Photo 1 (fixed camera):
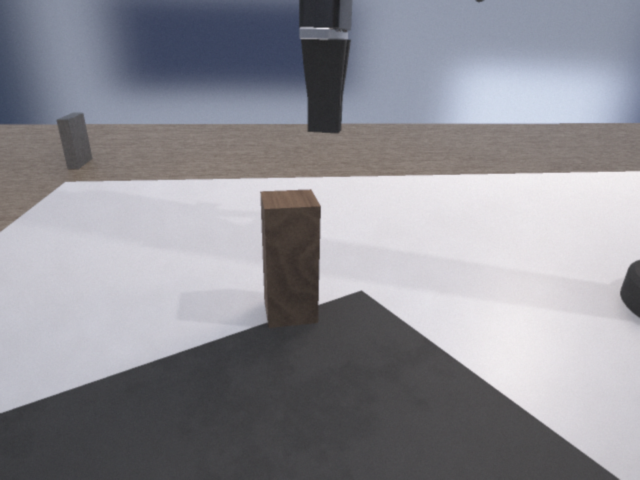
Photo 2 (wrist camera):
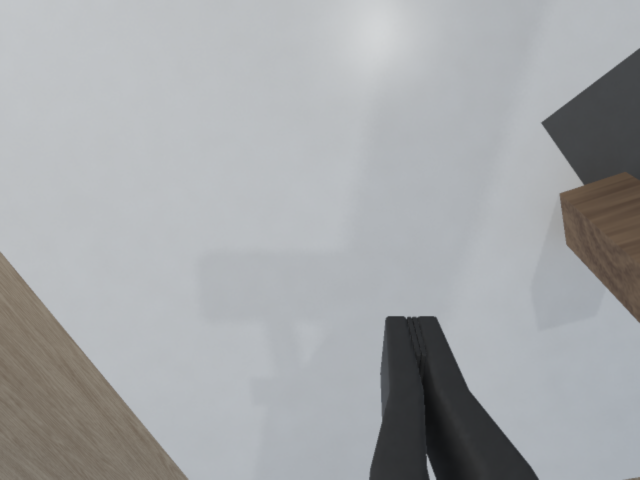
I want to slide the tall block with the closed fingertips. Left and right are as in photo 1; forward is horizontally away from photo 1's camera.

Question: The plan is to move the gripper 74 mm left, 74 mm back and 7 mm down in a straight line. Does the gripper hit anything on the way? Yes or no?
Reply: No
